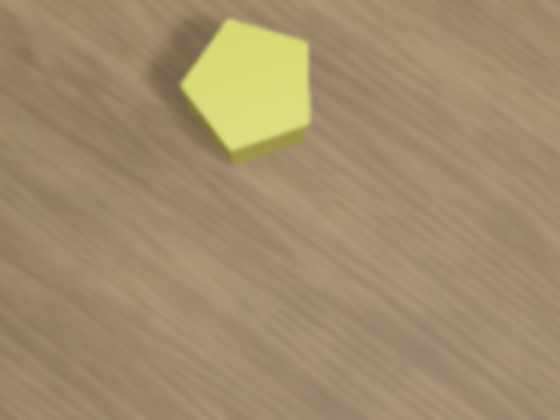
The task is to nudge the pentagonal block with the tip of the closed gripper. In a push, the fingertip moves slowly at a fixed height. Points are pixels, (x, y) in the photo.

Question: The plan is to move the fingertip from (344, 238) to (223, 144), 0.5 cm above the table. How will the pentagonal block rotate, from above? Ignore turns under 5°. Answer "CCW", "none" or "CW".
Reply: CW
